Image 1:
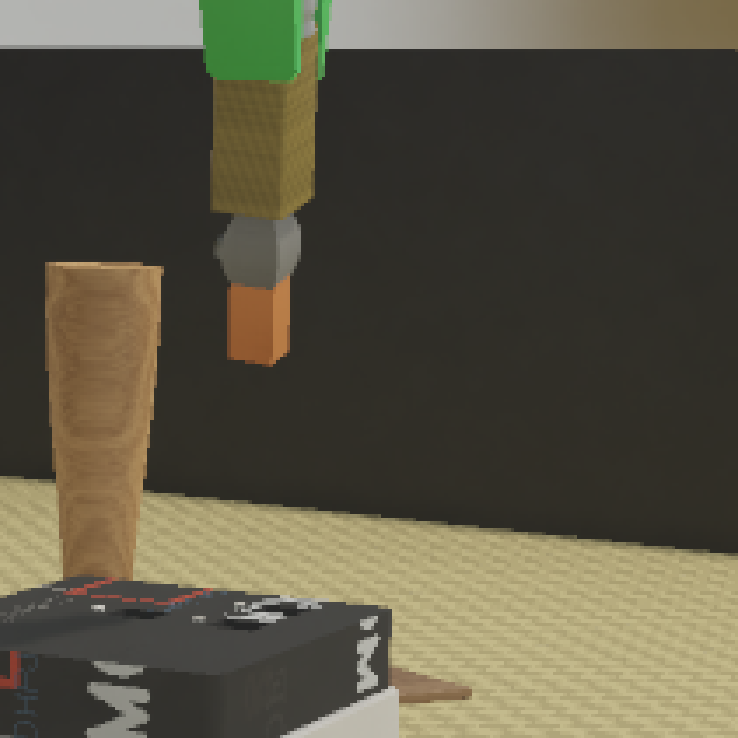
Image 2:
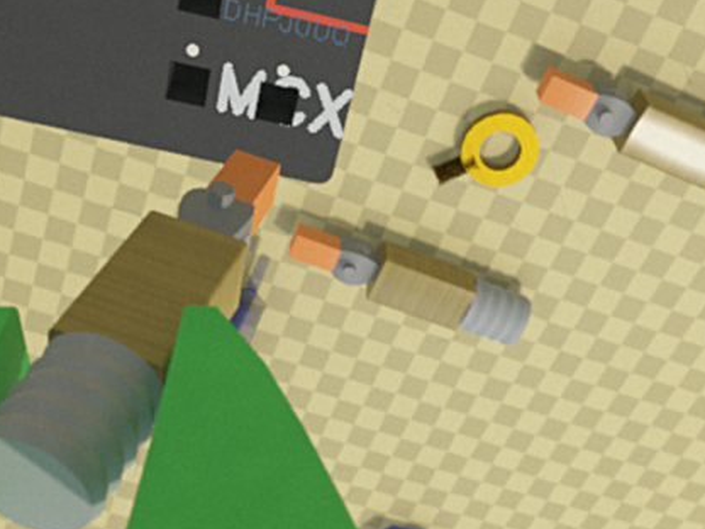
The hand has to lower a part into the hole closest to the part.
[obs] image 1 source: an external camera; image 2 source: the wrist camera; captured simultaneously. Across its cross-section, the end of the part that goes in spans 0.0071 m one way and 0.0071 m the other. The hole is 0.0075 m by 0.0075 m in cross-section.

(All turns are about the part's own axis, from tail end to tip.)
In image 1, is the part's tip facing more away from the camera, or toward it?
away

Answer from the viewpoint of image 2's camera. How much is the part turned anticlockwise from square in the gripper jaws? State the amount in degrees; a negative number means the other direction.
-12

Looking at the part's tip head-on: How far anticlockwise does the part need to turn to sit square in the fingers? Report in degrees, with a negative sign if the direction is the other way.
-12

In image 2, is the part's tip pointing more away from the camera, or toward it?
away

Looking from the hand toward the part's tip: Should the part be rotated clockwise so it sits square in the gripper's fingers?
no
